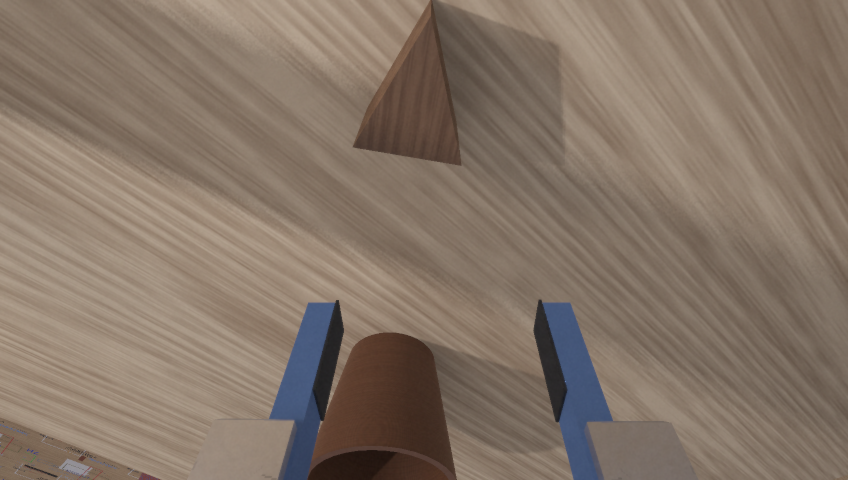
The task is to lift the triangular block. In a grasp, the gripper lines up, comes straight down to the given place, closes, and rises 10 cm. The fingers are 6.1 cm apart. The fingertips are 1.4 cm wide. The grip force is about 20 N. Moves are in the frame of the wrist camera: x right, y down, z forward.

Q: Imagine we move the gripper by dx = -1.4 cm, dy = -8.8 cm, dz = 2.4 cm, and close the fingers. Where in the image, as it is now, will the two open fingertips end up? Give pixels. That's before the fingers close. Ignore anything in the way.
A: (316, 67) and (481, 64)

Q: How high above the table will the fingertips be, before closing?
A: 1.9 cm

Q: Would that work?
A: Yes
